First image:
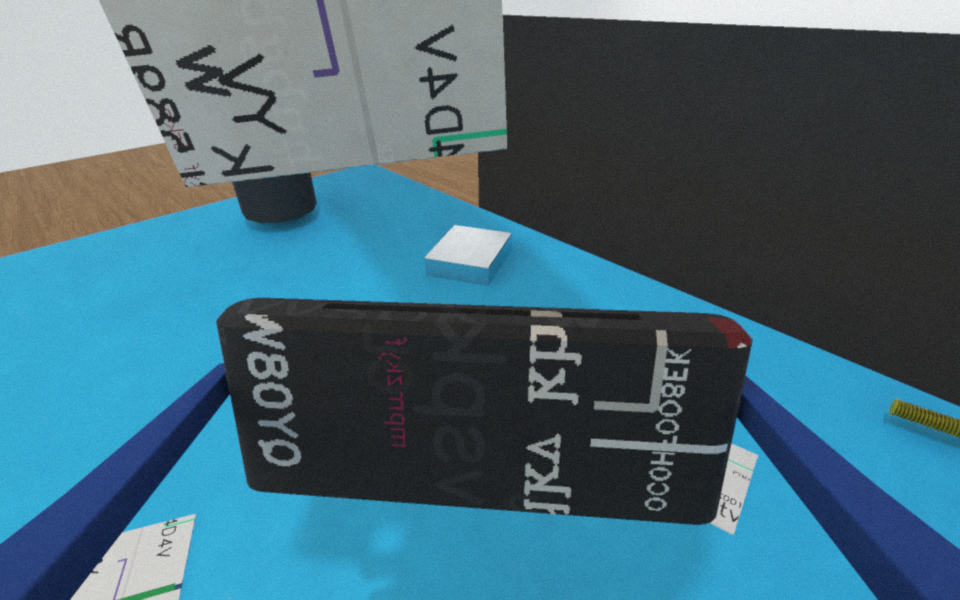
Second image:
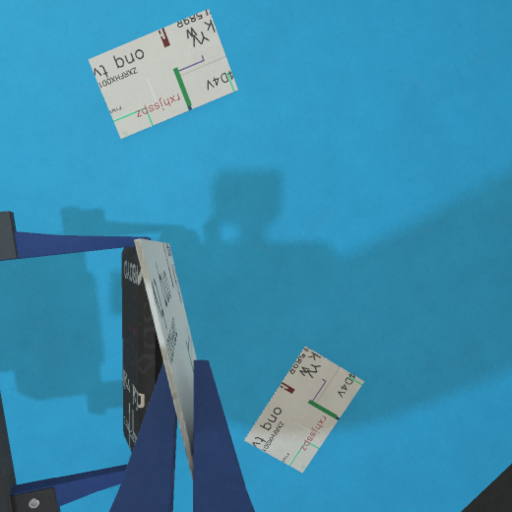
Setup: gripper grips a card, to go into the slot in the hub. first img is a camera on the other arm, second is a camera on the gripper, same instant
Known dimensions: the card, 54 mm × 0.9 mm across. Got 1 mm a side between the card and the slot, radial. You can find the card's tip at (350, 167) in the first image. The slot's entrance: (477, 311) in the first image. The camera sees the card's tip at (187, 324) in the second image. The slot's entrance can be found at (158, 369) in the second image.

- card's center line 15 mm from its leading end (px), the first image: (327, 70)
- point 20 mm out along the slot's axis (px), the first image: (478, 195)
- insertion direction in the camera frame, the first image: [0.00, 0.94, 0.33]
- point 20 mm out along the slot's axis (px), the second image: (173, 386)
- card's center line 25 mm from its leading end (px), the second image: (186, 339)
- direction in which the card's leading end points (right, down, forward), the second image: [0.01, -0.11, 0.99]
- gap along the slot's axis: 24 mm
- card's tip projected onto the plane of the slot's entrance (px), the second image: (167, 312)
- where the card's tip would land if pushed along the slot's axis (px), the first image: (361, 301)
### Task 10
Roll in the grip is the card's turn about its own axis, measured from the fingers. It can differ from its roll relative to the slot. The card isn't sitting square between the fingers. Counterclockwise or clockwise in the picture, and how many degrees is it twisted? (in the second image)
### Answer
Counterclockwise, 13°
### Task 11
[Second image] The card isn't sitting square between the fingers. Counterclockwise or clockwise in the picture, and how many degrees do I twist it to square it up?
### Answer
Clockwise, 13°
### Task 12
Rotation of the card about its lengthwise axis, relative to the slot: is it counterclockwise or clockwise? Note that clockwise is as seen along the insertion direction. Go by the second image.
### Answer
counterclockwise
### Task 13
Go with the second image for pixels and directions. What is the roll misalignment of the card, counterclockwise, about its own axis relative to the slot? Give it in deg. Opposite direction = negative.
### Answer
13
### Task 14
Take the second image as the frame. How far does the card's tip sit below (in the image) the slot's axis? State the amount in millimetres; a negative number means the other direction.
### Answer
-22
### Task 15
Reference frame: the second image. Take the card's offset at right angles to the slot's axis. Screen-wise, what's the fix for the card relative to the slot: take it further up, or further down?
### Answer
Take it further down on the screen.
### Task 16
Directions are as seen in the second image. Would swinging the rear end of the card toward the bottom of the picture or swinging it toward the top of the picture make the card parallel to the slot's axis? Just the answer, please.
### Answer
down
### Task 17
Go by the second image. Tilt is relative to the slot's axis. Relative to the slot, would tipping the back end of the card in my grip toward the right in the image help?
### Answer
Yes
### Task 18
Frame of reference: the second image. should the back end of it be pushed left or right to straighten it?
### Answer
right
